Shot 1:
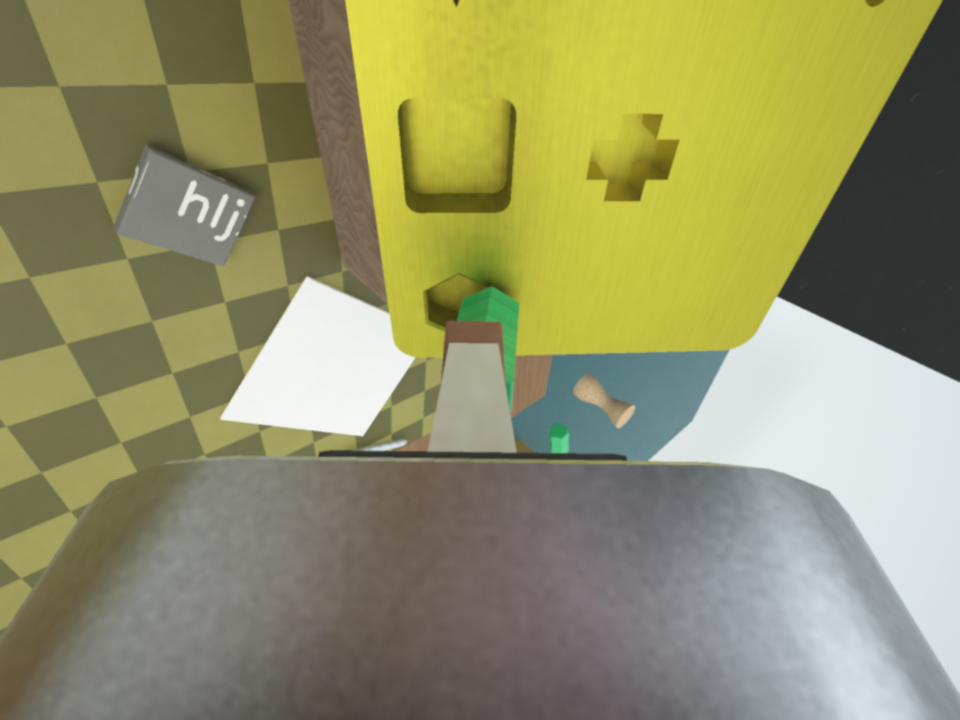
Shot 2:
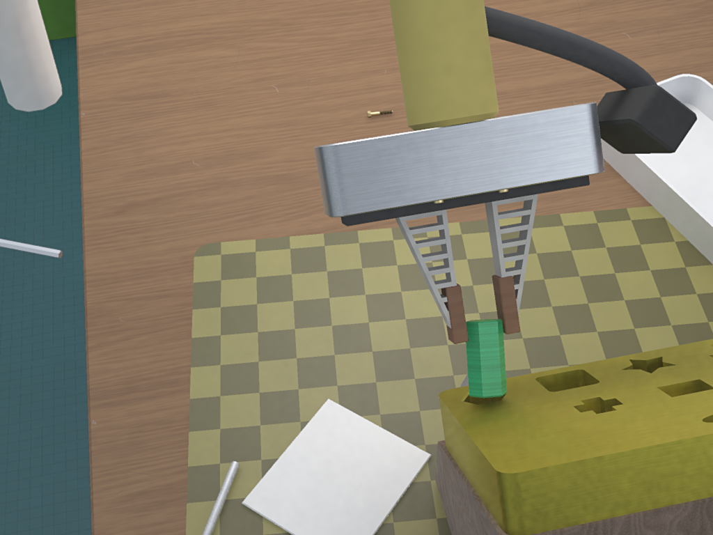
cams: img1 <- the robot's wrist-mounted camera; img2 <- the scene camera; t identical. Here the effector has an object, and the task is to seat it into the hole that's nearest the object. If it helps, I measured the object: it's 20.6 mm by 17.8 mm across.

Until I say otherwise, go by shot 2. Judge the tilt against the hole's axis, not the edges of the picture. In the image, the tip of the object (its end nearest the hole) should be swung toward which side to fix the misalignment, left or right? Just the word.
right

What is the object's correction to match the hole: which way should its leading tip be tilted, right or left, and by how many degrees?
Right, 4 degrees

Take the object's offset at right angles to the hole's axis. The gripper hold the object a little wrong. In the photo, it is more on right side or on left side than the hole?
Right side

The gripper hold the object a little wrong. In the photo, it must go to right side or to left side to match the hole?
Left side

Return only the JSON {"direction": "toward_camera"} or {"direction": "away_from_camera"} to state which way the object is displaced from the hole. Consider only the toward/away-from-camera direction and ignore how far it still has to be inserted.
{"direction": "toward_camera"}

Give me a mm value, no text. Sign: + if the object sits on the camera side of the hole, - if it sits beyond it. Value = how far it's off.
9.7

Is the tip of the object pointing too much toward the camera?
Yes

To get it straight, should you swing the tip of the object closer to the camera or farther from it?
farther

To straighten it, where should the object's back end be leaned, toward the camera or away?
It should be leaned toward the camera.
